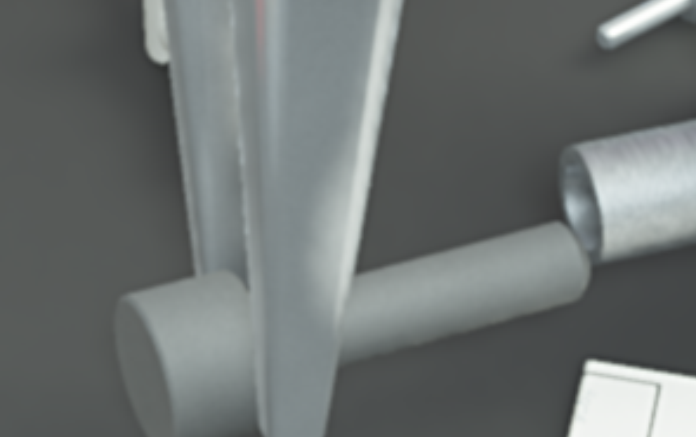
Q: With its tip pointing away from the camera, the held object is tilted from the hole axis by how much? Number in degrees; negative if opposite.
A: 5
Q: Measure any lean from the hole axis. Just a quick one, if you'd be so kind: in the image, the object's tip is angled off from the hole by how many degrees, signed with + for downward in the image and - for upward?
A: -3°
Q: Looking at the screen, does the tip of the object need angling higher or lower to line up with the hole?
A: Lower
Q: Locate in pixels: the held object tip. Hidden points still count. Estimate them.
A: (577,258)
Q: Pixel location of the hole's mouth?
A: (581,206)
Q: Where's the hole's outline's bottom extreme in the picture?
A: (590,249)
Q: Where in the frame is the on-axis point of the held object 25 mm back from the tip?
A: (412,303)
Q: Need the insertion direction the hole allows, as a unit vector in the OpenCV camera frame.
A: [0.91, -0.23, 0.33]
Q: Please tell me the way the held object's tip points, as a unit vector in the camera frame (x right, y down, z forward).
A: [0.87, -0.28, 0.42]
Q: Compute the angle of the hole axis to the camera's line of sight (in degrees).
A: 72 degrees
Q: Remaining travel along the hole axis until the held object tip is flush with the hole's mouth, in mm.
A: 2 mm
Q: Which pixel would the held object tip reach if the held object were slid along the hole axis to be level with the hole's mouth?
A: (593,254)
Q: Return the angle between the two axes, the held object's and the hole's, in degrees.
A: 6 degrees
